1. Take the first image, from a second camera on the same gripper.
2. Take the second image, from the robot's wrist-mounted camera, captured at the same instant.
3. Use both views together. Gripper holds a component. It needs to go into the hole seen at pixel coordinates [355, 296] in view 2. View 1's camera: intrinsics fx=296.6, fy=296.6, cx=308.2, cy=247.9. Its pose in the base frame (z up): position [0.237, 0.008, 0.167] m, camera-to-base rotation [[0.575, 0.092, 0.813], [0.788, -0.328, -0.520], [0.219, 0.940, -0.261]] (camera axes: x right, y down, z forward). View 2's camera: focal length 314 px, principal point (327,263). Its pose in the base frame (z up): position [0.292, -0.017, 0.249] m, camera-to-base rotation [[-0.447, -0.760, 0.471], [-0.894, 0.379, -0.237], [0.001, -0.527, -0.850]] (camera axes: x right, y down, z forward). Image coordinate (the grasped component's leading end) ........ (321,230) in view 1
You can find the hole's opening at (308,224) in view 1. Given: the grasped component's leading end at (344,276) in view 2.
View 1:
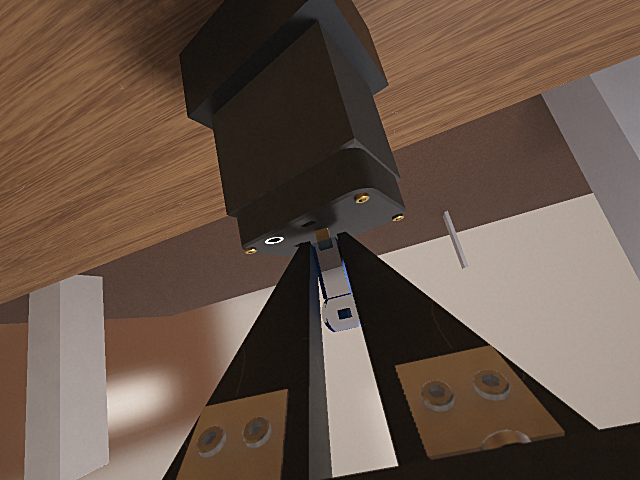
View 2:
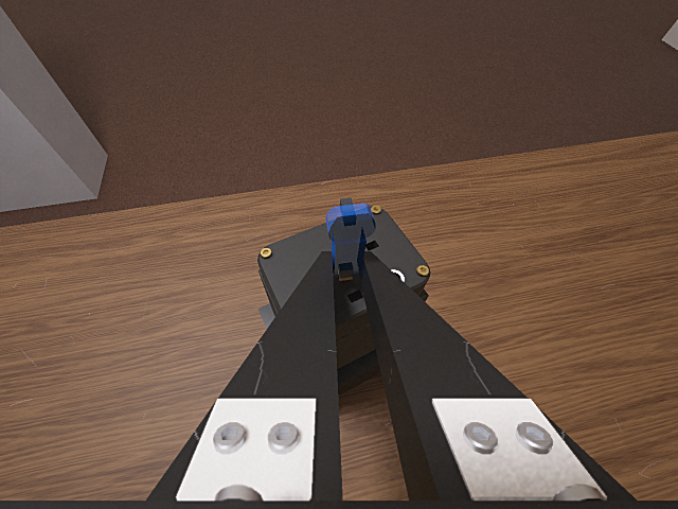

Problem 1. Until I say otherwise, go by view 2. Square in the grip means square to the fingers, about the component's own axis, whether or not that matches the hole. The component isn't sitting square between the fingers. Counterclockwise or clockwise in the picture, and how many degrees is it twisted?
Counterclockwise, 9°

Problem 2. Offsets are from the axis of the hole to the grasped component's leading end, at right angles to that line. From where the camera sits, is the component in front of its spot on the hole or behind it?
behind

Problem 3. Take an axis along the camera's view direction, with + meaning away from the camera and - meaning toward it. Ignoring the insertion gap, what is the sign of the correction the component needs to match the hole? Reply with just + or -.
-

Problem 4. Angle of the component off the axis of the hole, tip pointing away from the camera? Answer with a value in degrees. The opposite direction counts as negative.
0

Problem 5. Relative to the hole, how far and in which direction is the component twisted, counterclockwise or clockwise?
It's twisted 18° clockwise.

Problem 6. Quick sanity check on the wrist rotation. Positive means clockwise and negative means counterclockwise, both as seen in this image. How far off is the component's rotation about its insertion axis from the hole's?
18°
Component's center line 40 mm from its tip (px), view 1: (343,317)
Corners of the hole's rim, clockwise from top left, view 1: (300,226), (311,220), (317,222), (305,227)
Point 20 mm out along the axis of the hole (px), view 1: (319,268)
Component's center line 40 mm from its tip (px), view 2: (350,219)
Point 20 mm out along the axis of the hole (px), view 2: (359,273)
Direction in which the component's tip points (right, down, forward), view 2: [0.00, 0.53, 0.85]
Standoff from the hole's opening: 1.3 mm
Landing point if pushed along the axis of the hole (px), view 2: (344,278)
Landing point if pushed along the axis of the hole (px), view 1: (321,227)
